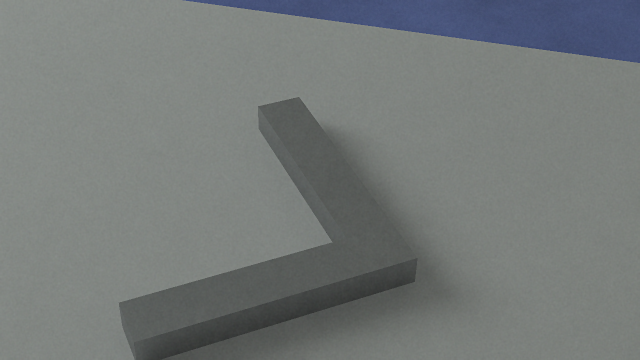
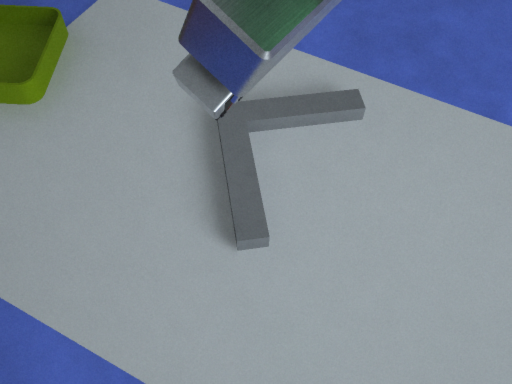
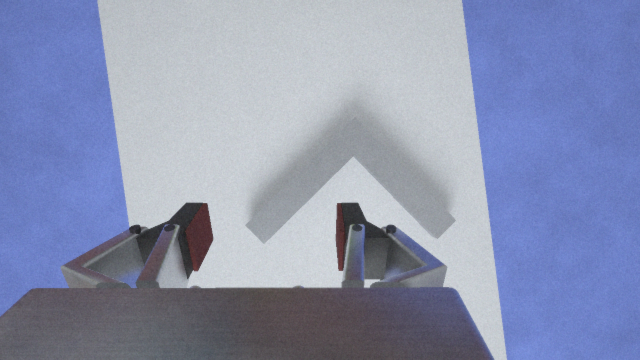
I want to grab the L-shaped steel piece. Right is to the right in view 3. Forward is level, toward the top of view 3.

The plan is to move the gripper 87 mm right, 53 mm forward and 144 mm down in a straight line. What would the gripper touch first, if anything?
The L-shaped steel piece
